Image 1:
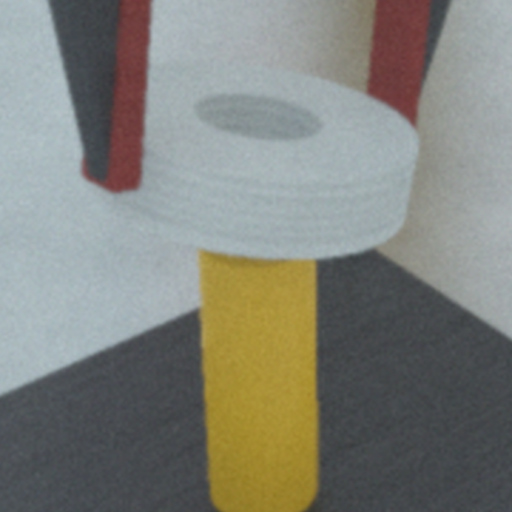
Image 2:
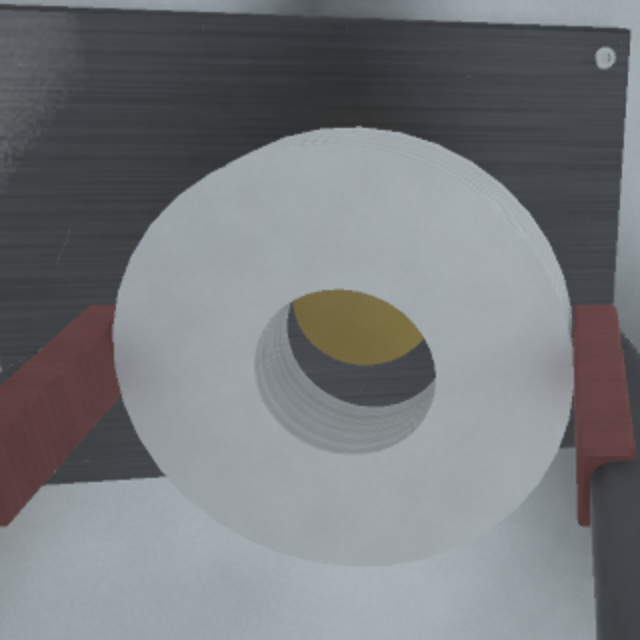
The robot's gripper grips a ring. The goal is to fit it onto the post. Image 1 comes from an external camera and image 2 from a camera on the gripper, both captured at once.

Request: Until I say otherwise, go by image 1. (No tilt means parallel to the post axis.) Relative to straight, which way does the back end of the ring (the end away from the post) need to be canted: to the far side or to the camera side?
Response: Camera side
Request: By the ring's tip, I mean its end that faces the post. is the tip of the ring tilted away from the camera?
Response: no
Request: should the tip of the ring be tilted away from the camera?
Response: yes
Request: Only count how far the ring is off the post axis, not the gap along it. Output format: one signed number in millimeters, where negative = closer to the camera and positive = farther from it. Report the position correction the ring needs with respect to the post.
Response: -1.7
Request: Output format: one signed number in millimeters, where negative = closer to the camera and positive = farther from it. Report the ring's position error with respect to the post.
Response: 1.7
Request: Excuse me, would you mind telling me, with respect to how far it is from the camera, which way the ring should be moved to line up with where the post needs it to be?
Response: Nearer the camera
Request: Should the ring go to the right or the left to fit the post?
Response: It should go to the right.
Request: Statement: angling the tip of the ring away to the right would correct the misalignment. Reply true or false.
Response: true
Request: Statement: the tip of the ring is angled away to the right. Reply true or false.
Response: false
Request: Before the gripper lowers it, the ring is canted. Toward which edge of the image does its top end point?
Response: Right
